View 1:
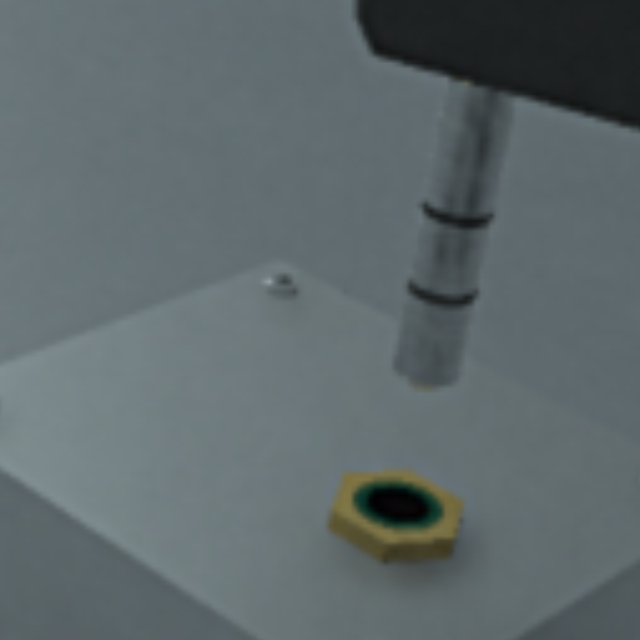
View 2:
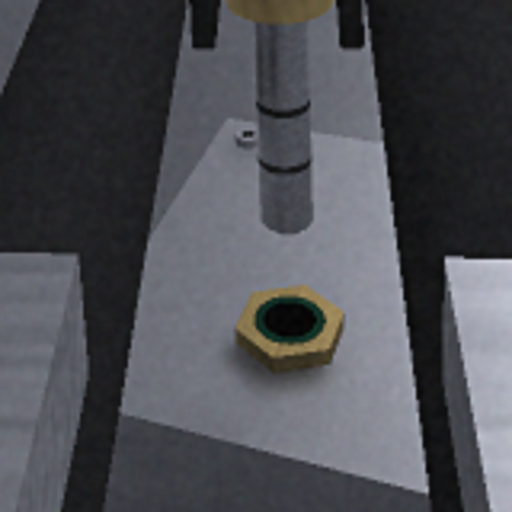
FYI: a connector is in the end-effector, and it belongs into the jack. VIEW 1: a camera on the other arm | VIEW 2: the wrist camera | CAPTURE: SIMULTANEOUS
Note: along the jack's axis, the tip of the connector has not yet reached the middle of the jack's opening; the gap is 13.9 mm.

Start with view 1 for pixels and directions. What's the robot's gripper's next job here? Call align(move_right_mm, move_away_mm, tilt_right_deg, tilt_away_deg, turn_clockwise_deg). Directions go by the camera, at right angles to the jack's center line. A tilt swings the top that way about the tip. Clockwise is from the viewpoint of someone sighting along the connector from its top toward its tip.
align(-0.1, -0.1, 0, 0, 0)
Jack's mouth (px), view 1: (398, 505)
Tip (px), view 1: (424, 378)
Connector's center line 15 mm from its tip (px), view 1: (454, 228)
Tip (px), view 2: (287, 224)
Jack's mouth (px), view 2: (289, 319)
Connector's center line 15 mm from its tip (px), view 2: (283, 115)
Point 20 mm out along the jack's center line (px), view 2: (284, 180)
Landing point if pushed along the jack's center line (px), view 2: (290, 319)
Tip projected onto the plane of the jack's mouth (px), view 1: (398, 504)
